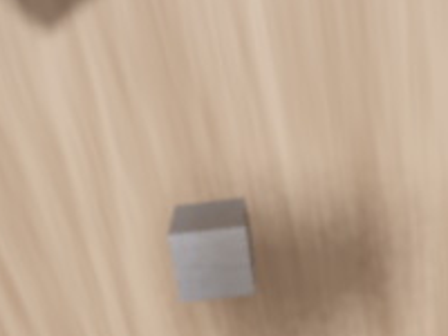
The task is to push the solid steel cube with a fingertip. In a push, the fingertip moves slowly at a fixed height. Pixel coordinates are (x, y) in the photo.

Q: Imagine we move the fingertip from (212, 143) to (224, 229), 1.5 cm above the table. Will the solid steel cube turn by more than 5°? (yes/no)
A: yes
